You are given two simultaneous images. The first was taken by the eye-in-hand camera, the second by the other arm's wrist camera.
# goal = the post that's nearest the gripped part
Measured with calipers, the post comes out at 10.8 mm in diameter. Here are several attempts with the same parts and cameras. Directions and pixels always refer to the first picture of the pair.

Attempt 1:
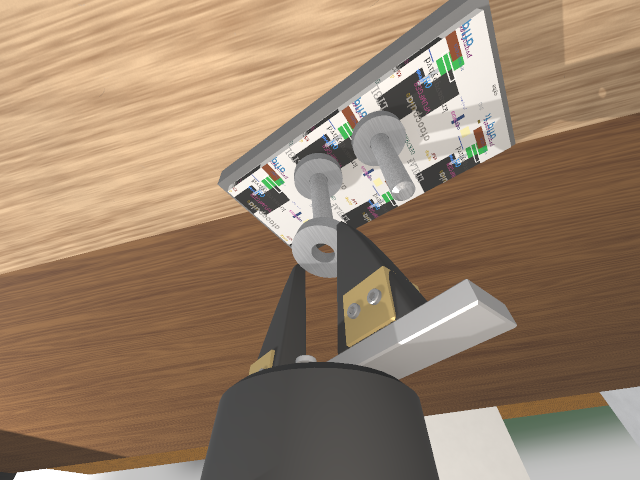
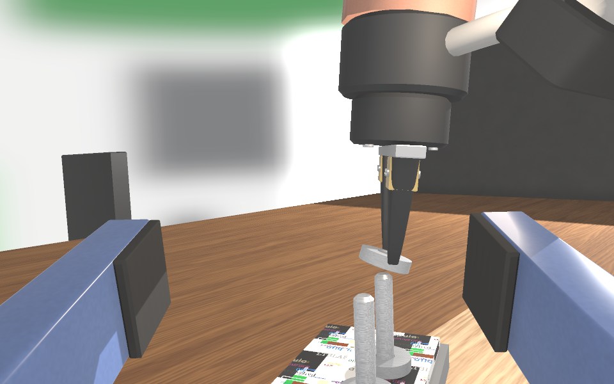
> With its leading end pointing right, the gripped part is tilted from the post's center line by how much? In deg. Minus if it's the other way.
17
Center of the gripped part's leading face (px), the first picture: (326, 243)
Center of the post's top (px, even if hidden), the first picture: (325, 236)
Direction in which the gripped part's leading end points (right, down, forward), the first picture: [0.23, -0.56, 0.79]

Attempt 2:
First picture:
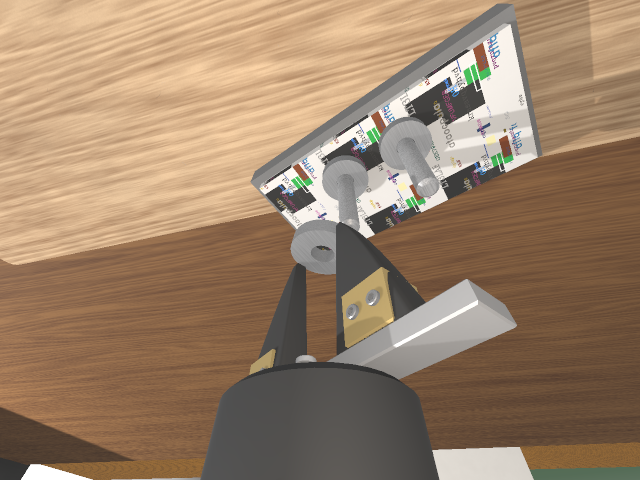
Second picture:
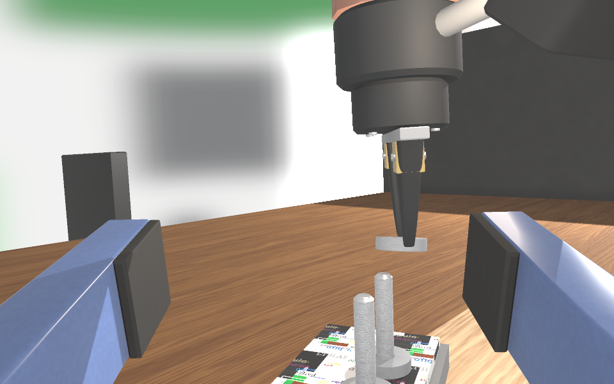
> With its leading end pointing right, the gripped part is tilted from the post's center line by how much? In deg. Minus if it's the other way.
8
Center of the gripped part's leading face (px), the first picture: (324, 242)
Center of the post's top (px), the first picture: (350, 229)
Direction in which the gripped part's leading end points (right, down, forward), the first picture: [0.15, -0.70, 0.70]

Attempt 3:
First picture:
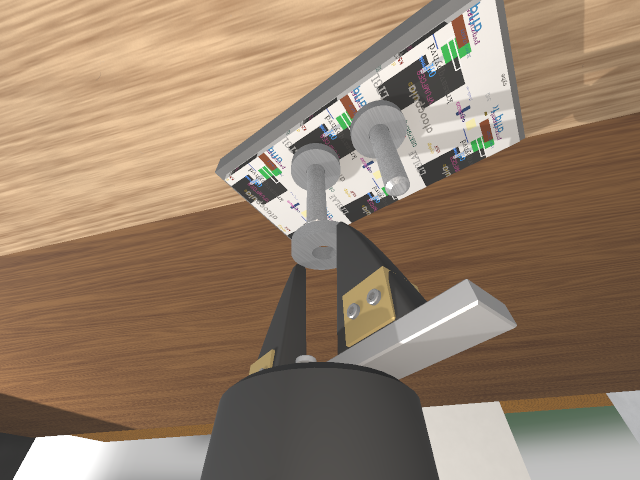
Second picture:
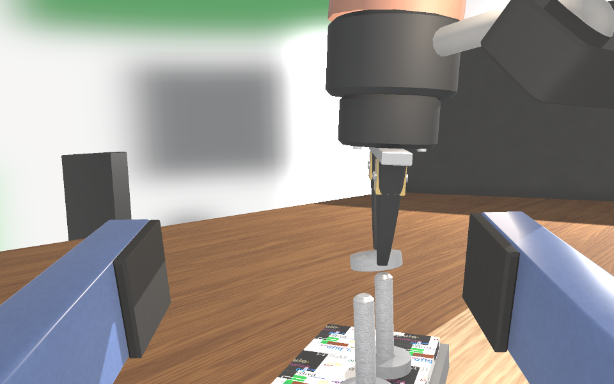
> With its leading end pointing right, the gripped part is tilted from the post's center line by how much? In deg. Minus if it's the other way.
-1
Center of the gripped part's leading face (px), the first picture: (323, 240)
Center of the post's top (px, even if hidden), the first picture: (317, 230)
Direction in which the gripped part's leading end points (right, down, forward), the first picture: [-0.05, -0.79, 0.61]
